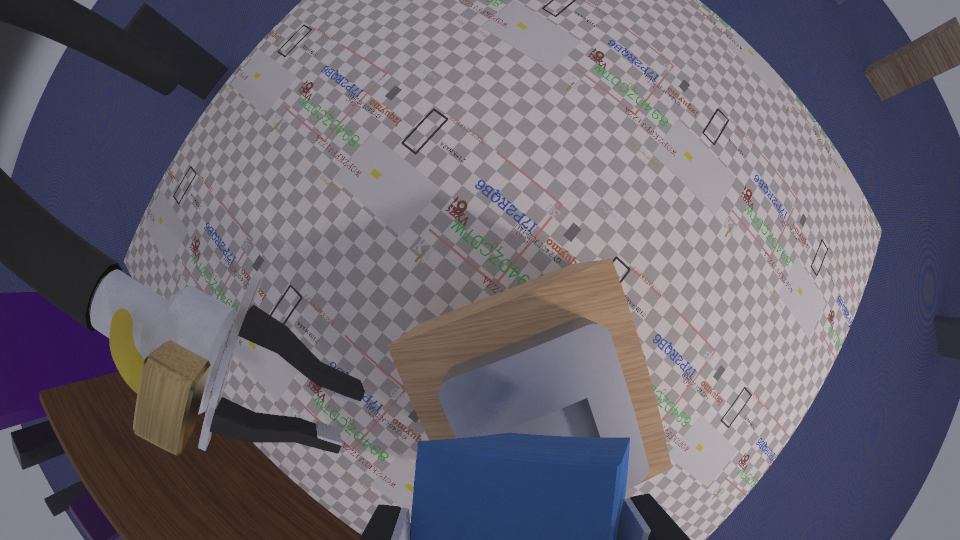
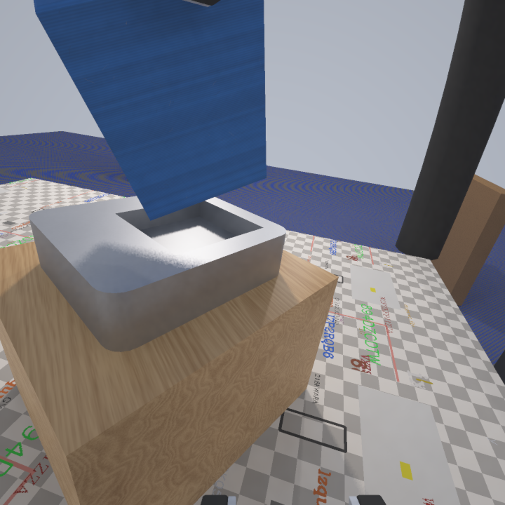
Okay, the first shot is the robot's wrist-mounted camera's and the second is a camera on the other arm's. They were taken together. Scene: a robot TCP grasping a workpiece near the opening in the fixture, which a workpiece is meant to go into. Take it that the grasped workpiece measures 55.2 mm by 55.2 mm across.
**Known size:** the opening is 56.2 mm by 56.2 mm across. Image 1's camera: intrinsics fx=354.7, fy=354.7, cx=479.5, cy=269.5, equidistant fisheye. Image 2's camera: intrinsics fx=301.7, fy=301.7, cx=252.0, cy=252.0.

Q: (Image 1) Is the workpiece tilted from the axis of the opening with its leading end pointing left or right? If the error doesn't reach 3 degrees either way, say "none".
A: Right
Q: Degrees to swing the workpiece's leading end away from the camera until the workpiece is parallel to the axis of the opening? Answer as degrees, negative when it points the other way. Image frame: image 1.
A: -29
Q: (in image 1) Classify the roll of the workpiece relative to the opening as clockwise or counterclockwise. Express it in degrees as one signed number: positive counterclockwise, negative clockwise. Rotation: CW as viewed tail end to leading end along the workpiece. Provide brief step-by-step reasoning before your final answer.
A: Across its leading end, its midline runs from (507, 488) to (623, 498)
Matched to the opening, that would run from (509, 507) to (621, 477)
So it's rolled about 21° clockwise
So: -21
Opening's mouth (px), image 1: (551, 462)
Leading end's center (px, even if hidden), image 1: (563, 494)
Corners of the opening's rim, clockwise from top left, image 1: (482, 437), (587, 397), (613, 480), (518, 516)
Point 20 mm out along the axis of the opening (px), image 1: (558, 482)
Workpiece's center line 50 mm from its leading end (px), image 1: (529, 527)
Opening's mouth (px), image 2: (190, 220)
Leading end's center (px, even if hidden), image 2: (191, 161)
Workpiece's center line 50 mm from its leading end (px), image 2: (160, 51)
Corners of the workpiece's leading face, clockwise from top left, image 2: (127, 146), (222, 116), (263, 178), (152, 219)
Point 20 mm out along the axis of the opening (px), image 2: (191, 184)
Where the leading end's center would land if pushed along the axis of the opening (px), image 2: (190, 220)
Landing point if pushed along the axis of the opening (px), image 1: (552, 462)
